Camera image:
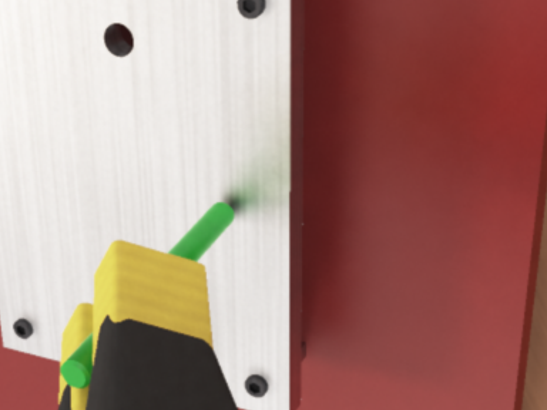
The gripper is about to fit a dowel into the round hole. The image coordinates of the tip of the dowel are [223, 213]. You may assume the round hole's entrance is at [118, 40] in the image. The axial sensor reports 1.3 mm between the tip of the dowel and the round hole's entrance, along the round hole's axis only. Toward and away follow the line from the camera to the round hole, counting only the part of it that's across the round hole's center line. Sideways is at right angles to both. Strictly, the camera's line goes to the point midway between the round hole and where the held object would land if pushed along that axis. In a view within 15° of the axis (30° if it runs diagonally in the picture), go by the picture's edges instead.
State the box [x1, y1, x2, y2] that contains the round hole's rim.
[103, 22, 134, 57]
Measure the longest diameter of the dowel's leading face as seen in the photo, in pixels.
21
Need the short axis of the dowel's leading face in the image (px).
17
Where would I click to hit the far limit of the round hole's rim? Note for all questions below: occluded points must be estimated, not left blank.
[107, 49]
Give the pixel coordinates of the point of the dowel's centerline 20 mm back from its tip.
[169, 271]
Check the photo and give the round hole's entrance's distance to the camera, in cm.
17.0 cm
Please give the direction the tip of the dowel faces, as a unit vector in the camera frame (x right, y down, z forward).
[0.48, -0.44, 0.76]
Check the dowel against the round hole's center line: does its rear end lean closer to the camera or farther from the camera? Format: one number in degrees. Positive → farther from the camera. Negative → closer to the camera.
-2
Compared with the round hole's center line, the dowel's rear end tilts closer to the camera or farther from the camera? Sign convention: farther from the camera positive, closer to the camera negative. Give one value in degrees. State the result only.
-2
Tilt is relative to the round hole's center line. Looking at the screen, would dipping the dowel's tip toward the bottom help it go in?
Yes
